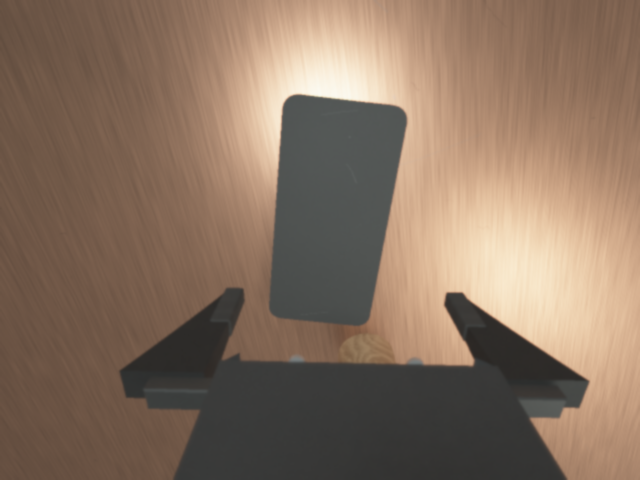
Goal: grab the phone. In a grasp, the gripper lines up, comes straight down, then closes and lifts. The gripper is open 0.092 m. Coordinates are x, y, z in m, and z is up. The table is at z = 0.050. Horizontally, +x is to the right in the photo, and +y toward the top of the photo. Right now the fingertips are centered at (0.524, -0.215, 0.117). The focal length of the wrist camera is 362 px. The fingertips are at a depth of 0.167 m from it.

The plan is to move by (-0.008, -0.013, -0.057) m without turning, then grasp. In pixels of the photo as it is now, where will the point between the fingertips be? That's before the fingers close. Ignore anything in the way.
(326, 267)

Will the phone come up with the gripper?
No.

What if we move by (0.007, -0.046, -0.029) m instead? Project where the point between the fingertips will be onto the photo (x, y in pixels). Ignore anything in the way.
(351, 338)
